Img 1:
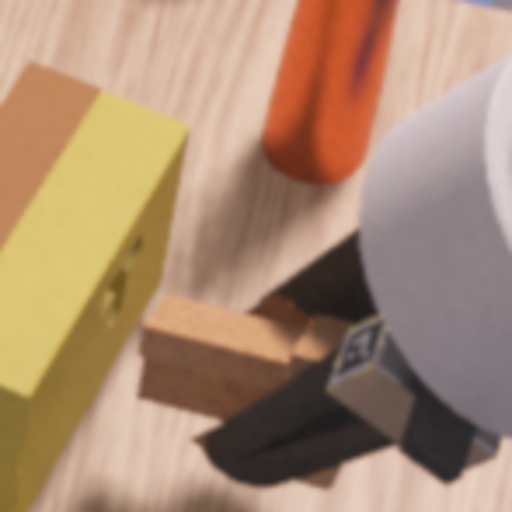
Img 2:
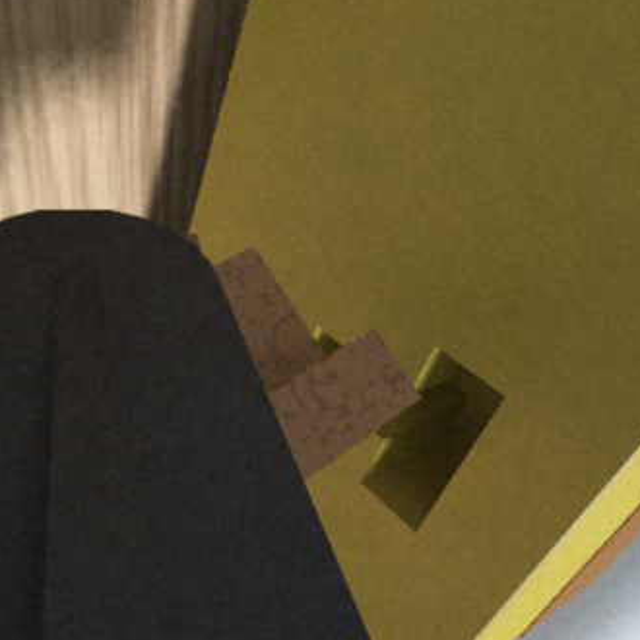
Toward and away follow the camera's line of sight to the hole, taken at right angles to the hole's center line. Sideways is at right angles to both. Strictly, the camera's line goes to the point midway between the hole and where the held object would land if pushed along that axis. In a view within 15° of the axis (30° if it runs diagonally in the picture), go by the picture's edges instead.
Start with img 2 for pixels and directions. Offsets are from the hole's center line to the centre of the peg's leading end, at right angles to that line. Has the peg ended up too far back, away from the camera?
No
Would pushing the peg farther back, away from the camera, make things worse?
No
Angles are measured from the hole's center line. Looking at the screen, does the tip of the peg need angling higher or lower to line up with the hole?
Lower
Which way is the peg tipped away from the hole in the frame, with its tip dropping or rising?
rising
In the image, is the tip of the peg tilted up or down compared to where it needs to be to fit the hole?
up
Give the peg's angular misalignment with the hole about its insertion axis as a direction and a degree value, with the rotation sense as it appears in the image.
clockwise 30 deg
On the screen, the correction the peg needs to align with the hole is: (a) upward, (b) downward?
(b) downward
